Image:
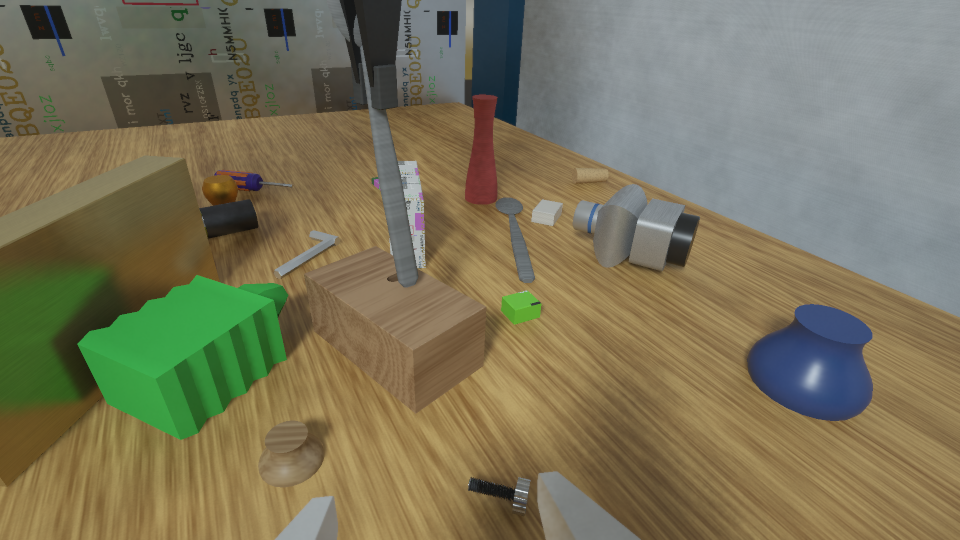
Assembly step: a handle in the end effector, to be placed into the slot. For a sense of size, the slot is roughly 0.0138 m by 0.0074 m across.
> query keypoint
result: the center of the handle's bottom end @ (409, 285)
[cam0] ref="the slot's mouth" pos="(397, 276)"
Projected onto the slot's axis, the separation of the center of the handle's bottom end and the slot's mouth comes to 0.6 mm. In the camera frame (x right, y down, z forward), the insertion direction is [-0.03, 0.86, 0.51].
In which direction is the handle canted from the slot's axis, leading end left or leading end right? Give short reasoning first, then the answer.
Leading end at (409, 285)
50 mm back along its center line: (393, 200)
If it were straight, that would be at (405, 203)
The difference has a component of 11.7 px left
At about 1.93 px/mm, that's 11.7 / 1.93 = 6.1 mm
Its tail end leans asin(6.1 / 50) = 7° that way, so its leading end points right
So: right
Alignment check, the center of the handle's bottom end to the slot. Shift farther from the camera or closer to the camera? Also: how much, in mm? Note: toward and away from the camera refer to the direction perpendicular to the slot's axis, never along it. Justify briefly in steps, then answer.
Leading end at (409, 285), slot at (397, 276)
Gap along the axis ≈ 0.6 mm
Pushed straight in, it lands at (409, 286)
Its miss has a component of 10.2 px closer to the camera
Scale that way ≈ 0.9 px/mm
Offset = 10.2 / 0.9 = 11.3 mm
So: 11.3 mm farther
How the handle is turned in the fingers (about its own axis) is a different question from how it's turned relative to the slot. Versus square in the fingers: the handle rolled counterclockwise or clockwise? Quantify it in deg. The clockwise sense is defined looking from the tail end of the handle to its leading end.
14° clockwise
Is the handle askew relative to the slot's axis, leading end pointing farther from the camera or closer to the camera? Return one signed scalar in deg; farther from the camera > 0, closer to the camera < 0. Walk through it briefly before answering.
If it were straight, the handle would be seen about 58° from end-on
It's seen about 67° from end-on
Its tail end leans 67 - 58 = 9° farther from the camera, so its leading end points closer to the camera
So: -9
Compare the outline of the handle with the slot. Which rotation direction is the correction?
Counterclockwise
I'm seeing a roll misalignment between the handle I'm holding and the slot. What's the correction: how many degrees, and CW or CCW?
14° CCW
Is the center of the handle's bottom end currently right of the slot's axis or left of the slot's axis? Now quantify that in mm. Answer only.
6.6 mm right
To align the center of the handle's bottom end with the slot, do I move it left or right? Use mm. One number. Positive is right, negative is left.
-6.6
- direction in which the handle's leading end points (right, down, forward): [0.11, 0.91, 0.40]
